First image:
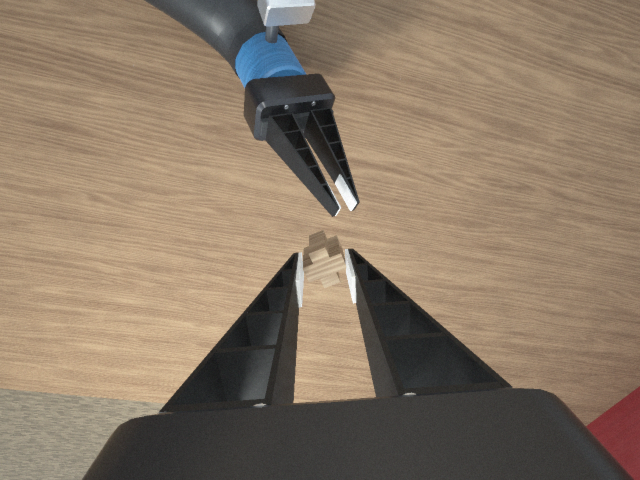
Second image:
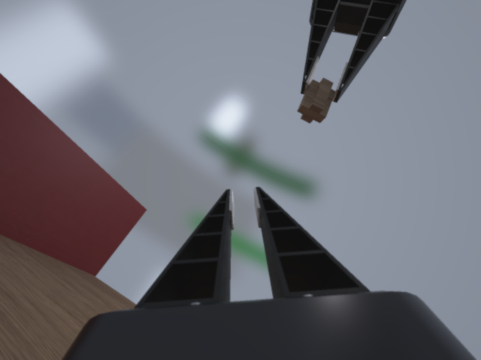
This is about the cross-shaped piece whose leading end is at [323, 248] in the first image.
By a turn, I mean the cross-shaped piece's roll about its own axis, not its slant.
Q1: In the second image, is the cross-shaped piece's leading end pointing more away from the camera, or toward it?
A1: toward
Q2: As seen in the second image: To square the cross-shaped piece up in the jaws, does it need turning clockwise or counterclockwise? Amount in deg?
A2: 18° counterclockwise
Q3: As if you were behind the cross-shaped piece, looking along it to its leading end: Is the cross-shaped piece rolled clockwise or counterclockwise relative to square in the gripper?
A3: counterclockwise
